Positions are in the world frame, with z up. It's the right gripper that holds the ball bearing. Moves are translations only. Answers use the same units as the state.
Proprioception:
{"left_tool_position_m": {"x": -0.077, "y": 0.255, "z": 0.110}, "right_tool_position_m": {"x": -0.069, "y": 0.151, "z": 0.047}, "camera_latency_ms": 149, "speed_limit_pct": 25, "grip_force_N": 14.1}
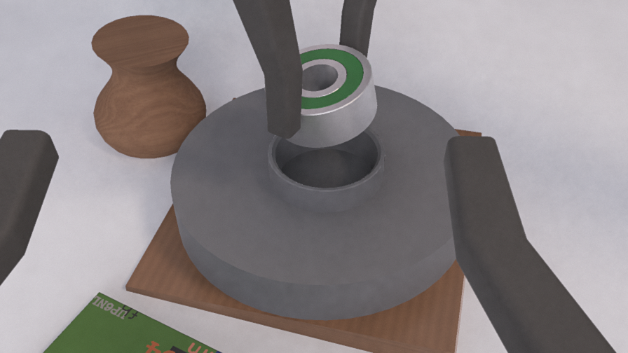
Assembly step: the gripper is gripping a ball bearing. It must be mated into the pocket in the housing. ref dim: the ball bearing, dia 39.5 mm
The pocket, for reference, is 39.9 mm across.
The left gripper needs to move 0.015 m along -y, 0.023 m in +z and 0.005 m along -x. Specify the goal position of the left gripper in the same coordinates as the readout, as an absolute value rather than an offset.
{"x": -0.082, "y": 0.240, "z": 0.133}
